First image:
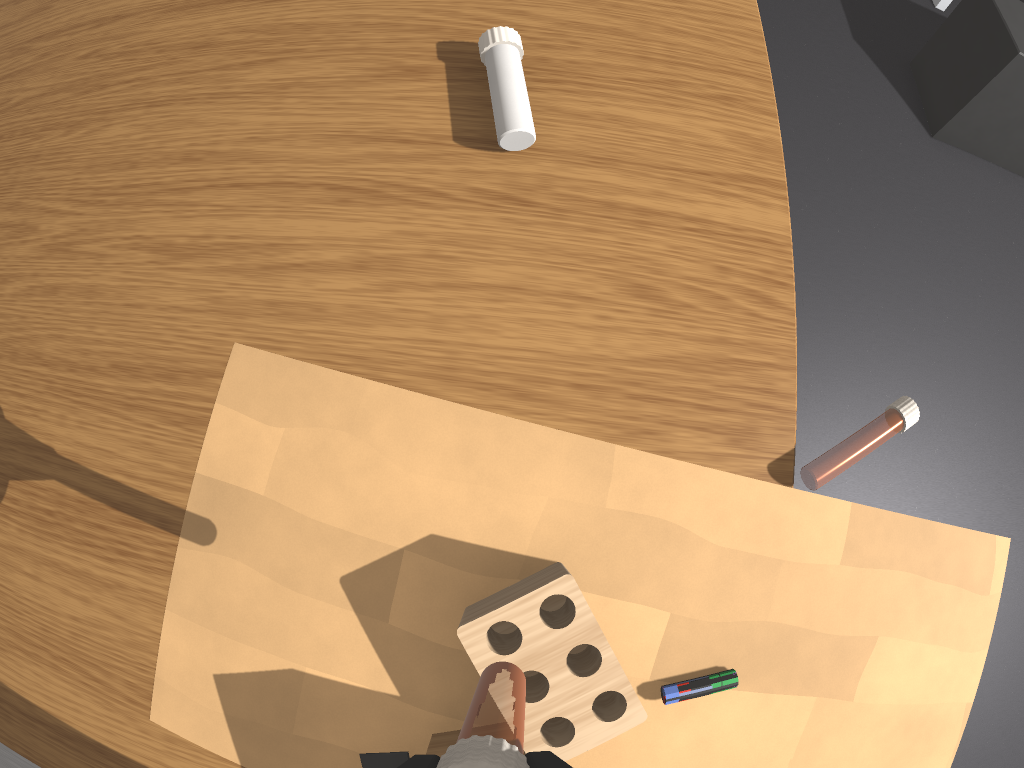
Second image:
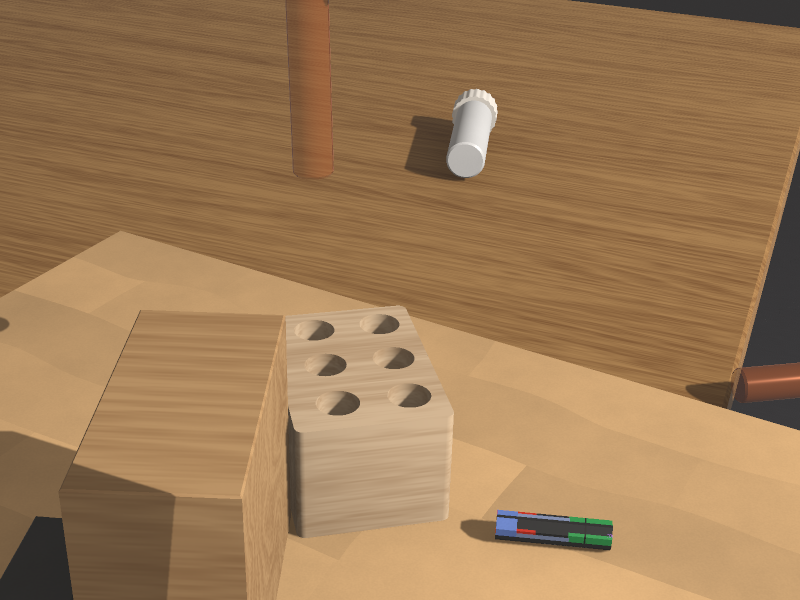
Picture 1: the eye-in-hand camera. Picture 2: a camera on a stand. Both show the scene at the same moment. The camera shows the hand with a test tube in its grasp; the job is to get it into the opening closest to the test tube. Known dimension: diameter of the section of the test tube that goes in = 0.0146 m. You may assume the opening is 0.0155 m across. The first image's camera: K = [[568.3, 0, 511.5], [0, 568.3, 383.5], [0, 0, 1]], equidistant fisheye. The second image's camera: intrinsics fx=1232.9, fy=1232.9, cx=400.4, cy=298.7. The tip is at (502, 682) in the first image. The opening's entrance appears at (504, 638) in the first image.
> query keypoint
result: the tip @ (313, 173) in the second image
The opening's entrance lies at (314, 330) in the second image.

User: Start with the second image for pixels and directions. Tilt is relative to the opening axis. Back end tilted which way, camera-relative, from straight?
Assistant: Away from the camera.
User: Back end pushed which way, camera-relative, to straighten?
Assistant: Toward the camera.
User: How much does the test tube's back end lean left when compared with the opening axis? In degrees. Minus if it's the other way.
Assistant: +1
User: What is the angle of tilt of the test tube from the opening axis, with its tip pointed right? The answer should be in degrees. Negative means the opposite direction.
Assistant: +1
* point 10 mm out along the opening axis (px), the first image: (503, 644)
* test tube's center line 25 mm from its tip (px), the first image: (498, 705)
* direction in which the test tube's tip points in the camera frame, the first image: [0.03, 0.25, 0.97]
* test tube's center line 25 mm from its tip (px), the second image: (310, 105)
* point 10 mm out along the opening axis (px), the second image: (313, 307)
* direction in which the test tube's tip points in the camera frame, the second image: [0.00, 0.91, 0.42]
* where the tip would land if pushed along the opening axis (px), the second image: (315, 328)
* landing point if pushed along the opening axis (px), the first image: (504, 634)
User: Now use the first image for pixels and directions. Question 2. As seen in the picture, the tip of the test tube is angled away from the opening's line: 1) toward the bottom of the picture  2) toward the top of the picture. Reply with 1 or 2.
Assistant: 1
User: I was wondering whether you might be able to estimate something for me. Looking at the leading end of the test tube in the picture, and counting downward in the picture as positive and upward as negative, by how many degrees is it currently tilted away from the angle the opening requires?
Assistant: +3°
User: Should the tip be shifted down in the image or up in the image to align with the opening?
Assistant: down
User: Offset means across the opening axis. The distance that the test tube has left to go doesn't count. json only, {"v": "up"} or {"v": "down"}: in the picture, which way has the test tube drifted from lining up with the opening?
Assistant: {"v": "up"}
